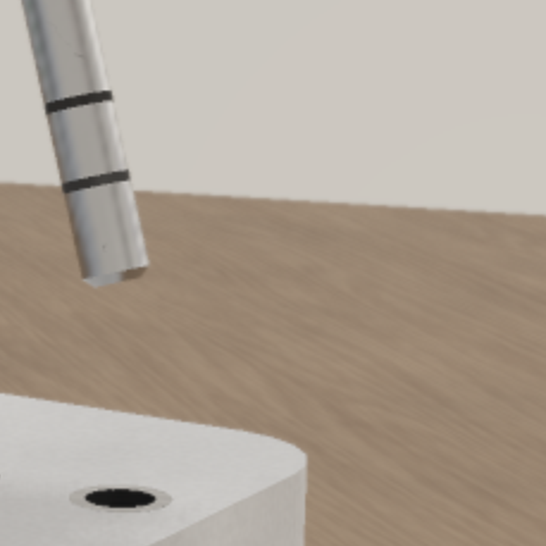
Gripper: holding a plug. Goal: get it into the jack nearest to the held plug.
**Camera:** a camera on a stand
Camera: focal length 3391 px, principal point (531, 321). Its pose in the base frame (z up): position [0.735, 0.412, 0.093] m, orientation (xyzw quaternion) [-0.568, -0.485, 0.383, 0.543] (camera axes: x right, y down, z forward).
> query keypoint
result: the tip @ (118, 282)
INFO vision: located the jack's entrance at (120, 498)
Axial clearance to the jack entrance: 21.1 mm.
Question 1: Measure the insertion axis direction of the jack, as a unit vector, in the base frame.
[-0.09, 0.06, -0.99]
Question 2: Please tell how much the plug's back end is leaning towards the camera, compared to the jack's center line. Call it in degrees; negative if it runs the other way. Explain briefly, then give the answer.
If it were straight, the plug would be seen about 78° from end-on
It's seen about 90° from end-on
Its back end leans 90 - 78 = 12° away from the camera, so its tip points towards the camera
So: -12
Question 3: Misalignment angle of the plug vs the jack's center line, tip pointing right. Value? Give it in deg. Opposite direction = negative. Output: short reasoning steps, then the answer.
Tip at (118, 282)
20 mm back along its center line: (71, 70)
If it were straight, that would be at (123, 68)
The difference has a component of 52.0 px left
At about 10.96 px/mm, that's 52.0 / 10.96 = 4.7 mm
Its back end leans asin(4.7 / 20) = 14° that way, so its tip points right
So: 14
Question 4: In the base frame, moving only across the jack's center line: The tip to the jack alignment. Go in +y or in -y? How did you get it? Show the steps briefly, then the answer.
Move right ≈ 0.8 mm, along [0.12, 0.99, 0.05]
Move away from the camera ≈ 1.3 mm, along [-0.99, 0.12, 0.09]
y: 0.8 × 0.99 + 1.3 × 0.12 = 0.9 mm
So: +y
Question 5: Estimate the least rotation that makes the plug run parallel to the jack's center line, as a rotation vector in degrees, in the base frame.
[-12, 13, 2]
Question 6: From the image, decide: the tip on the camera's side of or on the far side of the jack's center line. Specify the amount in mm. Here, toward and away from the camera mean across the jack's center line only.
Camera's side, 1.3 mm
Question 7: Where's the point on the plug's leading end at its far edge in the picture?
(119, 282)
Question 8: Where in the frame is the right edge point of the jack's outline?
(156, 499)
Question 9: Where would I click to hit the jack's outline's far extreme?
(120, 489)
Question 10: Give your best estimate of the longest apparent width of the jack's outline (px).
71 px
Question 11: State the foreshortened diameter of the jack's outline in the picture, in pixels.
19 px
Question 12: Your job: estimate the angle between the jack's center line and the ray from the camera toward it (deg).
74°
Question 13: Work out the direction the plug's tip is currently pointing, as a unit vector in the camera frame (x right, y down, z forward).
[0.21, 0.98, 0.04]
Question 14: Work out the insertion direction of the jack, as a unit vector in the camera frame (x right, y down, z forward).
[-0.05, 0.98, 0.21]
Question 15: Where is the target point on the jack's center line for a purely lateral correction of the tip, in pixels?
(126, 279)
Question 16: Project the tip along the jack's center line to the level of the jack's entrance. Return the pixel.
(112, 502)
